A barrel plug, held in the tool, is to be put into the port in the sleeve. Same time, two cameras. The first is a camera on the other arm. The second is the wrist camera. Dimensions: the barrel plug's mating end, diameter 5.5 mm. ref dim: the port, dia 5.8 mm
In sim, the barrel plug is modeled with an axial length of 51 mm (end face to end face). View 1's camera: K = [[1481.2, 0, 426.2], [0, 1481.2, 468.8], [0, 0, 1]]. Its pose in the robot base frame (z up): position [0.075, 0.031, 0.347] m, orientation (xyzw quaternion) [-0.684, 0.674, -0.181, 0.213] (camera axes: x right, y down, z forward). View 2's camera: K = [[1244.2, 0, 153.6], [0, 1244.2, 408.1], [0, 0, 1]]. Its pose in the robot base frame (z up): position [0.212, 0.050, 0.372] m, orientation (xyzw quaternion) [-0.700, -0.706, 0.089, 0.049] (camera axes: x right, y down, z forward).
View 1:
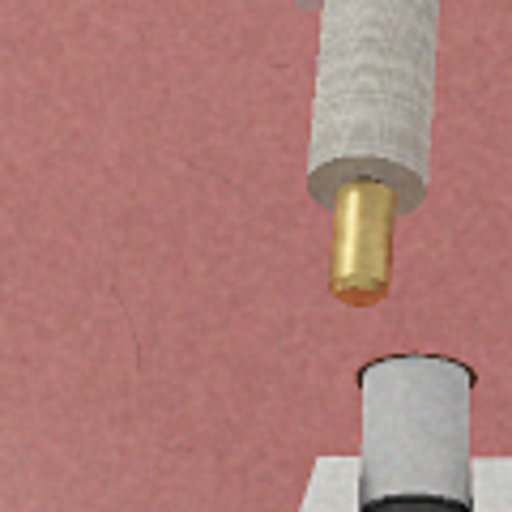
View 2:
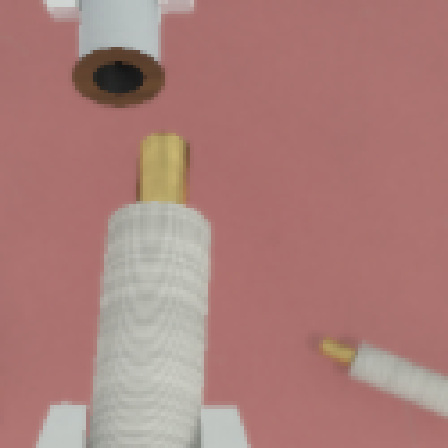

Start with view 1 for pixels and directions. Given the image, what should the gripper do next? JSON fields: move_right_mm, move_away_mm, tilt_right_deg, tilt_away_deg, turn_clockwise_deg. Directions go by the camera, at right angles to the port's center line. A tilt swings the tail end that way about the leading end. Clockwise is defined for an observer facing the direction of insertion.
{"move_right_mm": 5.2, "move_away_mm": -0.9, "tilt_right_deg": -3, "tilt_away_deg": 0, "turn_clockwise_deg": 0}
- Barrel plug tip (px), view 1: (358,296)
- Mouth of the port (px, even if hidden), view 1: (416,379)
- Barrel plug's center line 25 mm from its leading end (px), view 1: (377,59)
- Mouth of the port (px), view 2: (118,77)
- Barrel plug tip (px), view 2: (165,142)
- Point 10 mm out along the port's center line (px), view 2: (116,153)
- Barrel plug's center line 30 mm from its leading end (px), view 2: (147,394)
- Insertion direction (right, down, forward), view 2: [0.01, -0.92, 0.39]
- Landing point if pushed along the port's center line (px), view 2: (166,79)
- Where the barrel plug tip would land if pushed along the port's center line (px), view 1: (355,382)
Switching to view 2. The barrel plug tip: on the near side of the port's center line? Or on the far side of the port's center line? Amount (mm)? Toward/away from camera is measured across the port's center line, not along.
0 mm
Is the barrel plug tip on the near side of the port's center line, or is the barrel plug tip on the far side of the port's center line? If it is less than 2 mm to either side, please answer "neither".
neither
